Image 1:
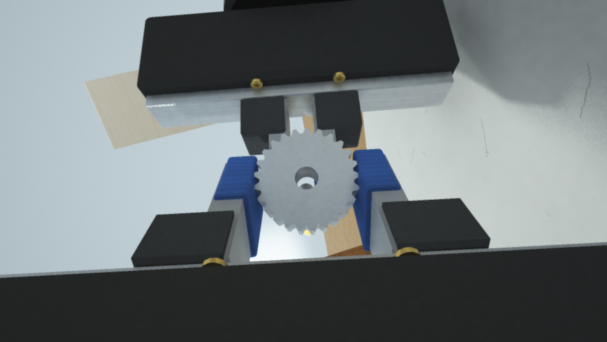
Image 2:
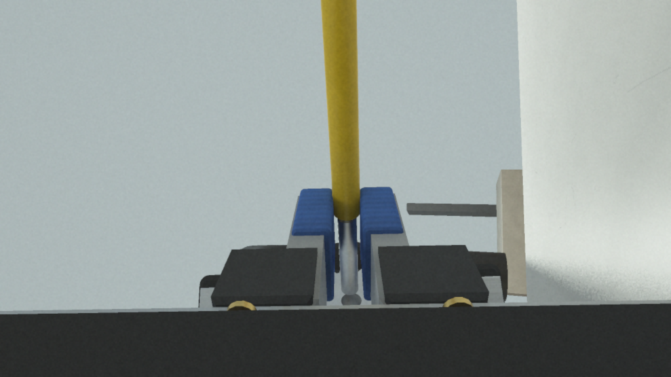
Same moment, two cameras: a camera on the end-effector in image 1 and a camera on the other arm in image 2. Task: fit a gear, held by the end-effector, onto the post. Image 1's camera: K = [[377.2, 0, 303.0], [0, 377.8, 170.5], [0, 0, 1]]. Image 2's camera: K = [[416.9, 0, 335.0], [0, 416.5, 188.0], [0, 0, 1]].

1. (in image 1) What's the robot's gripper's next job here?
It's lined up and straight, so guide it straight on.
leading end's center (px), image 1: (307, 187)
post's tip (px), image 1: (306, 190)
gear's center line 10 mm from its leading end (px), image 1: (306, 180)
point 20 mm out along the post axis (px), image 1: (305, 176)
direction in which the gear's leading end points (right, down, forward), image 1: [0.02, 0.25, 0.97]
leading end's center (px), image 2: (351, 300)
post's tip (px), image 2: (349, 290)
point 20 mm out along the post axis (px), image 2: (351, 332)
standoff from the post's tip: 4.1 mm
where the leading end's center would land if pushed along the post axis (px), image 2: (351, 291)
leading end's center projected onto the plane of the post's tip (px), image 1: (307, 189)
